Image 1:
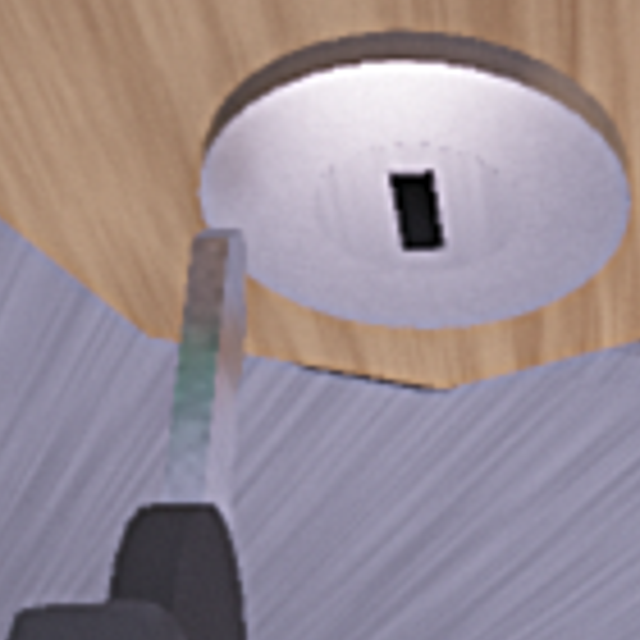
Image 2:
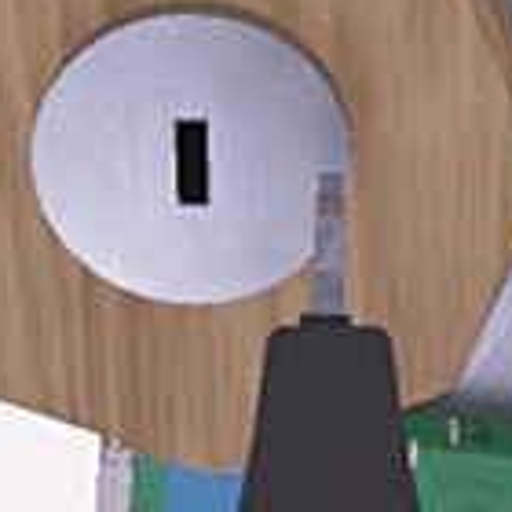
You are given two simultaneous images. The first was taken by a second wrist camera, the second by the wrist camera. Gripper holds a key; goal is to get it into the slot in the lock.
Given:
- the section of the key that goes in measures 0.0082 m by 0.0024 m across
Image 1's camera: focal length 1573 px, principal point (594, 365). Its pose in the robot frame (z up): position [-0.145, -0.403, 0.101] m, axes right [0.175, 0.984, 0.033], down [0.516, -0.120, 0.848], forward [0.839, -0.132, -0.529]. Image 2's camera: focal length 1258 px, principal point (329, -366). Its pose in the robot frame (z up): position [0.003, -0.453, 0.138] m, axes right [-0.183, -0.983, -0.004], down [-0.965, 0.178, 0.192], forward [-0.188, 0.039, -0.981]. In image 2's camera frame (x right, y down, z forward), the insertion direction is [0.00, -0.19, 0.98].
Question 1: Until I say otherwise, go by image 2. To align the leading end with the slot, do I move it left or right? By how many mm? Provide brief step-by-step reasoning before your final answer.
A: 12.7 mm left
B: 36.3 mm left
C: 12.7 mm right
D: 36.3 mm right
Leading end at (331, 184), slot at (192, 162)
Gap along the axis ≈ 2.4 mm
Pushed straight in, it lands at (331, 168)
Its miss has a component of 139.6 px right
Scale that way ≈ 11.02 px/mm
Offset = 139.6 / 11.02 = 12.7 mm
Answer: A
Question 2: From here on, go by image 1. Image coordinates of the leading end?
(226, 239)
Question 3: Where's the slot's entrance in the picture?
(417, 211)
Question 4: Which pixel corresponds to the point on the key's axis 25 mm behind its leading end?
(192, 580)
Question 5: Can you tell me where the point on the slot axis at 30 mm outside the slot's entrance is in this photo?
(403, 622)
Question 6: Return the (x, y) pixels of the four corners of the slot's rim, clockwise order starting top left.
(386, 170), (434, 169), (446, 249), (402, 250)
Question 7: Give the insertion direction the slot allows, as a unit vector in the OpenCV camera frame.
[-0.03, -0.85, 0.53]
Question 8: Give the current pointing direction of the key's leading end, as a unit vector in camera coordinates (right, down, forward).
[-0.05, -0.84, 0.54]
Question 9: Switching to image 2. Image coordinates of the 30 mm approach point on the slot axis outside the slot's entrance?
(142, 431)
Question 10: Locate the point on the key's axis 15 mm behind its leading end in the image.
(328, 308)
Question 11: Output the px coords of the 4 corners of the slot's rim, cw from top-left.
(173, 118), (207, 117), (211, 206), (177, 206)
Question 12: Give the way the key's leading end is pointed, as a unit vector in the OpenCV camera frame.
[0.02, -0.21, 0.98]
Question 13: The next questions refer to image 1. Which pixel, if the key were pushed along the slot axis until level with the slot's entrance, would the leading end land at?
(229, 210)
